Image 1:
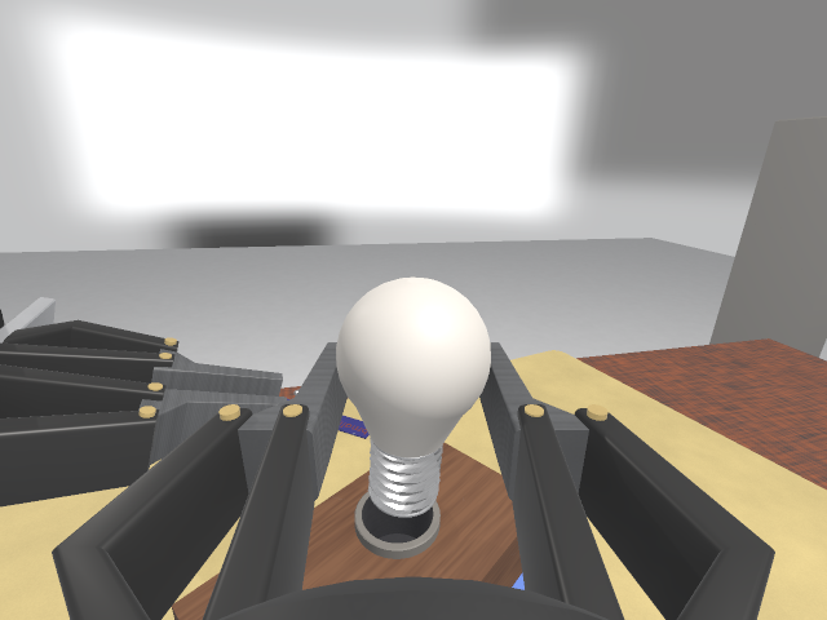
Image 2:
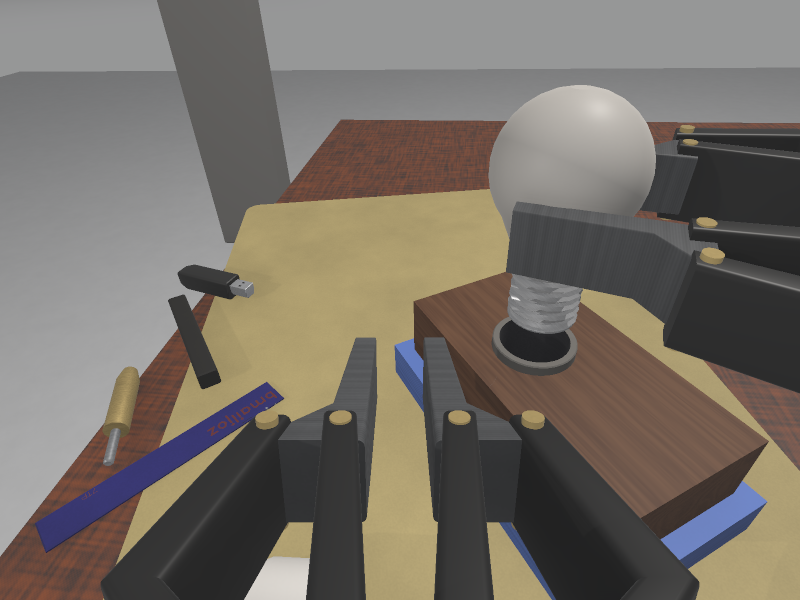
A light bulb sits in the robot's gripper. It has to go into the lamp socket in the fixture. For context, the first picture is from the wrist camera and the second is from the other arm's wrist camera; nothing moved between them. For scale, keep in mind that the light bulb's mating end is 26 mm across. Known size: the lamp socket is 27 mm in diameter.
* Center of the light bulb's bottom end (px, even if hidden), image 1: (403, 491)
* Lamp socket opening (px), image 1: (397, 512)
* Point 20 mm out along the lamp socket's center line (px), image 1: (398, 469)
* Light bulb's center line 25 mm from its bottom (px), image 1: (407, 434)
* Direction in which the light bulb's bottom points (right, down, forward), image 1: [-0.07, 0.94, 0.34]
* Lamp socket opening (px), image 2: (534, 338)
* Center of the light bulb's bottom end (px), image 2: (540, 314)
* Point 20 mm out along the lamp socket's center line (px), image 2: (542, 297)
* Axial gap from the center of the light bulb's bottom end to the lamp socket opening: 10.5 mm
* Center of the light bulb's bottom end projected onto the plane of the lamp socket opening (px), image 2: (536, 335)
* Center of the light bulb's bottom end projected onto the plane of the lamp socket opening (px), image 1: (402, 513)
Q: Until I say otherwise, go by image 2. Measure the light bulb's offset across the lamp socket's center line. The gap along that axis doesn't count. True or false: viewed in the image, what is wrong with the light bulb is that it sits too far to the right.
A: True
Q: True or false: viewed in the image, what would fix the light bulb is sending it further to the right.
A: False
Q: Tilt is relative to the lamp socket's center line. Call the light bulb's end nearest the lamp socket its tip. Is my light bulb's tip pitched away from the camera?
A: No.
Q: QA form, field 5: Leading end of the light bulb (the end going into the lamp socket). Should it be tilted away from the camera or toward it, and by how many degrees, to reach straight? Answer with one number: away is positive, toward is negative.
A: 2°
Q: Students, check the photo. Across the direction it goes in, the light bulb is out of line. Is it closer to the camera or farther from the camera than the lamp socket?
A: Farther
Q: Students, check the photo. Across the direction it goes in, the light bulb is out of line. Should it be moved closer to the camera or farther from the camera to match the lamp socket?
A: Closer
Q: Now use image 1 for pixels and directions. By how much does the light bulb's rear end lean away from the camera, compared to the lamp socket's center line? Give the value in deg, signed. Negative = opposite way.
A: 0
